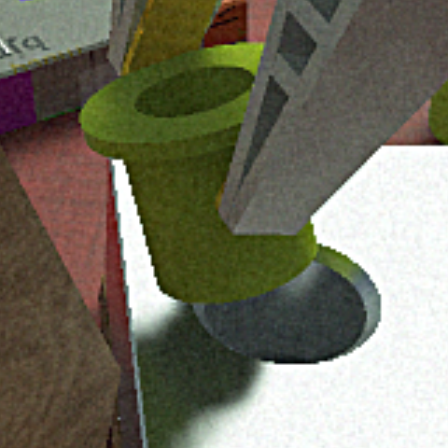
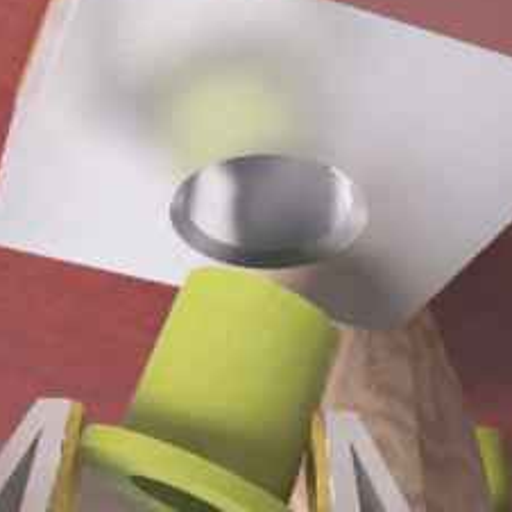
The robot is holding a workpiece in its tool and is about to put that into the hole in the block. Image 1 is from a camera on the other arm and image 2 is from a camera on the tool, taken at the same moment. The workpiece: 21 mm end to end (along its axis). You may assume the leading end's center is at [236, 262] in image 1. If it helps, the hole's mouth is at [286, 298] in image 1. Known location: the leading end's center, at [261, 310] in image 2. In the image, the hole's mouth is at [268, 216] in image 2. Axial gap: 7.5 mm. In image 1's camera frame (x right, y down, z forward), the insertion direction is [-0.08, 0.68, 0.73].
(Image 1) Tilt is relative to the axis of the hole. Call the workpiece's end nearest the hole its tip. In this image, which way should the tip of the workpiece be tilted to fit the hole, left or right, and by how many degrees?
Left, 18.1 degrees

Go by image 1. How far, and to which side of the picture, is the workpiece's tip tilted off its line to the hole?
18.1° to the right

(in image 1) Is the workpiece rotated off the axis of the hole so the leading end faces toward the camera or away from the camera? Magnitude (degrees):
12.5° toward

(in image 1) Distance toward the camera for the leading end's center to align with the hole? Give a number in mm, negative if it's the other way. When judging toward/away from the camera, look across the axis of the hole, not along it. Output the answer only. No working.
-3
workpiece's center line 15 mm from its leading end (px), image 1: [206, 139]
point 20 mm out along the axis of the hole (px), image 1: [305, 160]
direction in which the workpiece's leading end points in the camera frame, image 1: [0.22, 0.82, 0.53]
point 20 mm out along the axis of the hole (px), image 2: [268, 393]
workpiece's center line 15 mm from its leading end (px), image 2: [210, 447]
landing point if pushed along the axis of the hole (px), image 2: [261, 250]
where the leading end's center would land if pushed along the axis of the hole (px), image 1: [231, 311]

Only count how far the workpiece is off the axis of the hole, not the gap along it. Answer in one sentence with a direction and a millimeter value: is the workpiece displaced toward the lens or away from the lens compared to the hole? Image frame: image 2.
It is displaced 7 mm away from the lens.

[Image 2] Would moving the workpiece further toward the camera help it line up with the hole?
Yes
